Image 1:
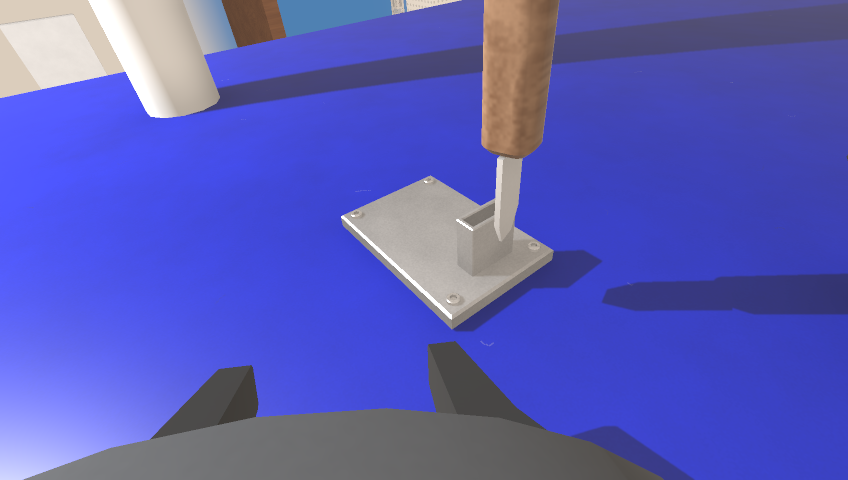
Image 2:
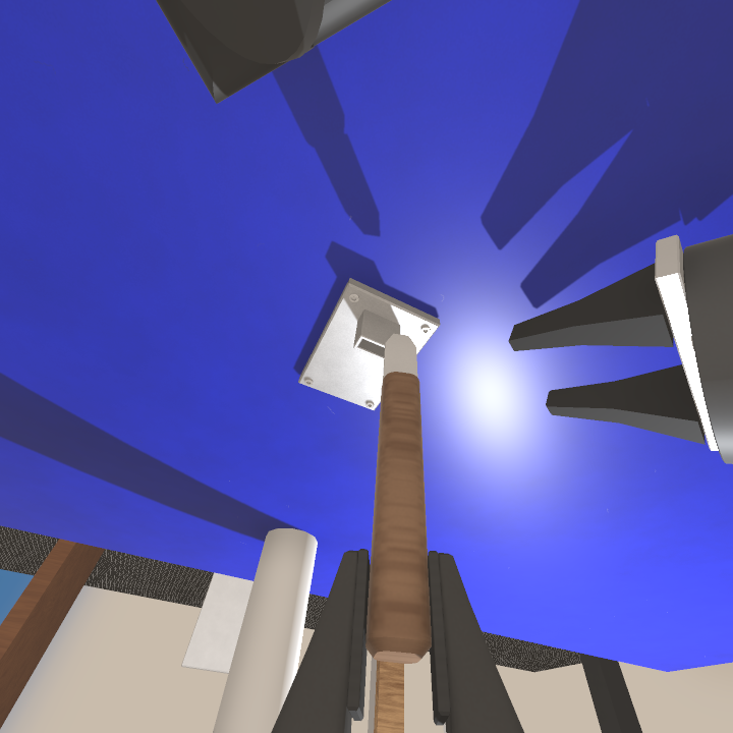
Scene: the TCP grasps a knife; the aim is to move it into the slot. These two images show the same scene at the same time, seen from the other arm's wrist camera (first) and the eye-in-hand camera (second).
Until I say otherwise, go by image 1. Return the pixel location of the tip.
x=505, y=235
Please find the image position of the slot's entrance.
x=486, y=212
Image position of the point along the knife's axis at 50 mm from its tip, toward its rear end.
x=516, y=73
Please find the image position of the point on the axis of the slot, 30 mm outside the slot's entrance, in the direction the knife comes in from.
x=488, y=131
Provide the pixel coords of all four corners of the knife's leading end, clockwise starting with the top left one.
x=508, y=228, x=510, y=229, x=501, y=241, x=499, y=240
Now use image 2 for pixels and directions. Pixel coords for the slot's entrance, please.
x=376, y=350
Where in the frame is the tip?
x=400, y=335
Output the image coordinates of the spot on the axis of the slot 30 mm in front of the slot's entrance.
x=372, y=396
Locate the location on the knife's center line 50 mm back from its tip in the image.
x=399, y=421
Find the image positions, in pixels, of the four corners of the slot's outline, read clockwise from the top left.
x=362, y=339, x=395, y=353, x=390, y=360, x=357, y=347
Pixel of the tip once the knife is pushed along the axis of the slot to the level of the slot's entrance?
x=400, y=333
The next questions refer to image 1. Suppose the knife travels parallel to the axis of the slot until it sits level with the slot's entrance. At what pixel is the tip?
x=505, y=237
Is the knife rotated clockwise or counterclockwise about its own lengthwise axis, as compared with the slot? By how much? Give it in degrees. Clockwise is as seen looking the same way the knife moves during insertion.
Counterclockwise, 19°
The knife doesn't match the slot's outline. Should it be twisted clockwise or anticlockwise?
clockwise
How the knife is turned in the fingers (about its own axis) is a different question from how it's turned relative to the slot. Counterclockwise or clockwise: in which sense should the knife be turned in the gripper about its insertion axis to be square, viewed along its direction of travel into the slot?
Counterclockwise
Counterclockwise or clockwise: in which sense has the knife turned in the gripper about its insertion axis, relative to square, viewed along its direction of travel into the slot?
Clockwise
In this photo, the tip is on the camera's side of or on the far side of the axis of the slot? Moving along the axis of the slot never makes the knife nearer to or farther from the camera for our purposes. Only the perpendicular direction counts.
Camera's side
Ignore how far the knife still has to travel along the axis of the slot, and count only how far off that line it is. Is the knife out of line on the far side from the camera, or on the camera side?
On the camera side, 13 mm.
